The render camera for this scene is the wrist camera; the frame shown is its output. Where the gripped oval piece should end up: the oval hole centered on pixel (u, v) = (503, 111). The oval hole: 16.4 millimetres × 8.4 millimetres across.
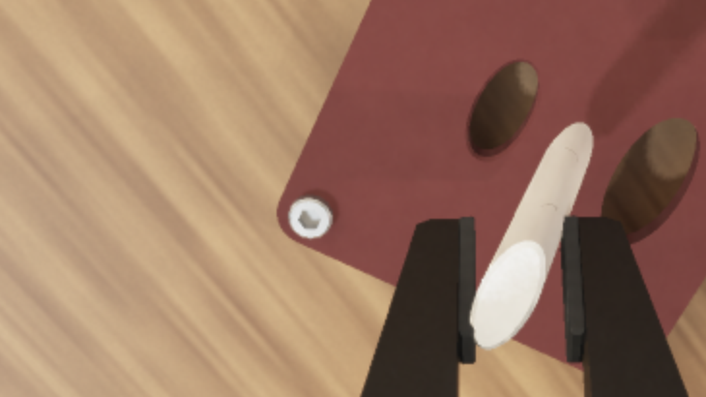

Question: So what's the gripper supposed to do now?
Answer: Swing the gripped oval piece's tail end 10 degrees right and 3 degrees away from the camera, pivoting on its tip. Shift the gripped oval piece 0.0085 m left and 0.0050 m towards the camera. Then guide it straight in.
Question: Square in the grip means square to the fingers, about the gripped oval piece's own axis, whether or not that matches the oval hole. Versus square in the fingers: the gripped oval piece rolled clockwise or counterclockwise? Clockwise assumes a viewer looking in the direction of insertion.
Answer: Clockwise
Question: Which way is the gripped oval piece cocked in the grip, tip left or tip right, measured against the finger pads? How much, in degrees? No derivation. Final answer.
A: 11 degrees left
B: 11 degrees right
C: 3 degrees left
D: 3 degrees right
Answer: B
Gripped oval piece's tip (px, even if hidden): (563, 165)
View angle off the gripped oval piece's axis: 19 degrees
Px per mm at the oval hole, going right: 6.6
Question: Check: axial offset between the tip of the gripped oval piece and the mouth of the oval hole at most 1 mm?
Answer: No
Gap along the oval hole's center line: 0.0118 m
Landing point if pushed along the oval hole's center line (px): (560, 139)
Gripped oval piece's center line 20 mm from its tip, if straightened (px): (570, 217)
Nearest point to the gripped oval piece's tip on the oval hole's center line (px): (503, 136)
